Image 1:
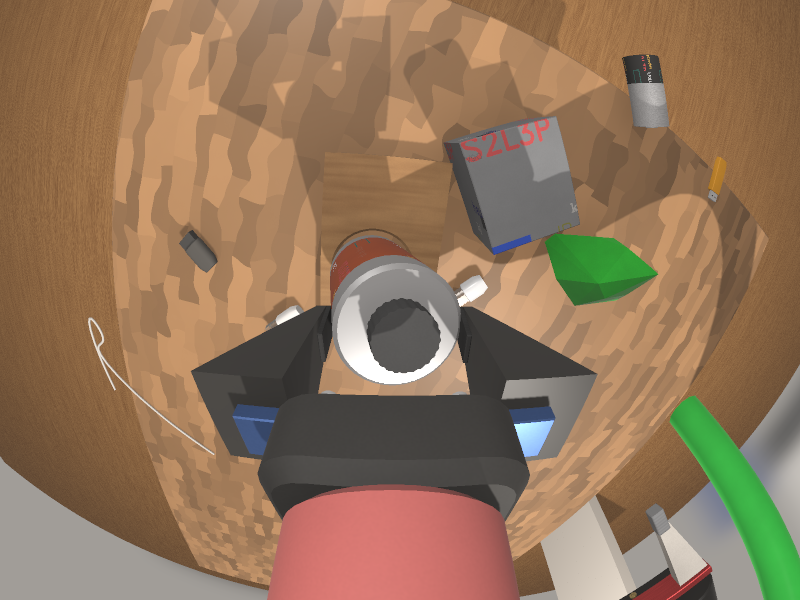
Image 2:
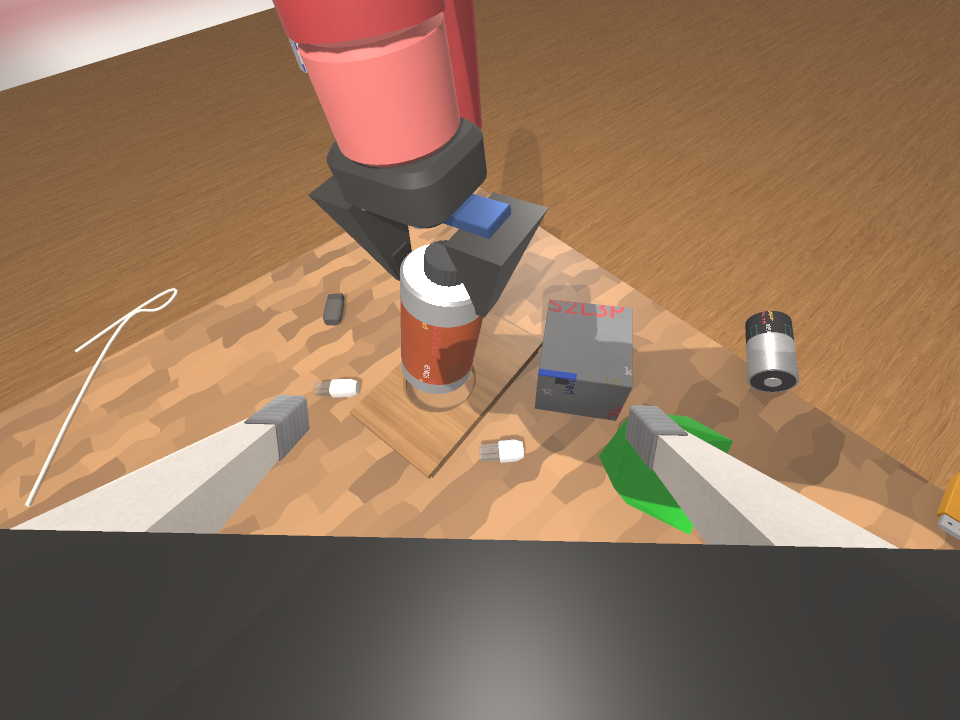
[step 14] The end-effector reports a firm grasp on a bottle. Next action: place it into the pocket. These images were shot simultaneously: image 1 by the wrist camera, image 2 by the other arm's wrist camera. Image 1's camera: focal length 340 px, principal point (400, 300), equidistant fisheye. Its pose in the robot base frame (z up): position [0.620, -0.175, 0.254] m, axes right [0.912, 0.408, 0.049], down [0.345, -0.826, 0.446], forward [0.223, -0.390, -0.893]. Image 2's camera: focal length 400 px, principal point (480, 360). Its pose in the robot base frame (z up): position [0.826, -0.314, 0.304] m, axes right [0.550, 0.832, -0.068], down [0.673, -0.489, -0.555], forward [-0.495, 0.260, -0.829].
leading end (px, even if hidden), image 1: (370, 274)
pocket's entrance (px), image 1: (372, 269)
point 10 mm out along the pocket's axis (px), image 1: (372, 274)
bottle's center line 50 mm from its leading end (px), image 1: (381, 295)
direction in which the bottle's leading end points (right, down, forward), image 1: [-0.21, -0.30, 0.93]
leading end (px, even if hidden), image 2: (436, 365)
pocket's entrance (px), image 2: (439, 379)
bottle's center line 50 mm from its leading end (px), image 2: (440, 325)
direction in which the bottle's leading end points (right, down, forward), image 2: [-0.15, 0.59, 0.80]
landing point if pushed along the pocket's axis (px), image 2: (439, 376)
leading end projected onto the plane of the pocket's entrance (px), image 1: (370, 266)
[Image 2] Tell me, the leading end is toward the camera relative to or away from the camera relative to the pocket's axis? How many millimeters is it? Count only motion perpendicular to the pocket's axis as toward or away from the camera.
away, 2.5 mm
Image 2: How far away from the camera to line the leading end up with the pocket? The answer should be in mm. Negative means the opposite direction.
-2.5
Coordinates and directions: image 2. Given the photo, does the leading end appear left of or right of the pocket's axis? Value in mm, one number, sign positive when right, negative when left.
1.0
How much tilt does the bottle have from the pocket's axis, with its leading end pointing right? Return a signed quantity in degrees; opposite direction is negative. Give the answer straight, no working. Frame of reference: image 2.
-13
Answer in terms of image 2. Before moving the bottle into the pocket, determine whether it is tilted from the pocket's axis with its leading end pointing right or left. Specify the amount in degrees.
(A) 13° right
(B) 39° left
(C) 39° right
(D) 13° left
D
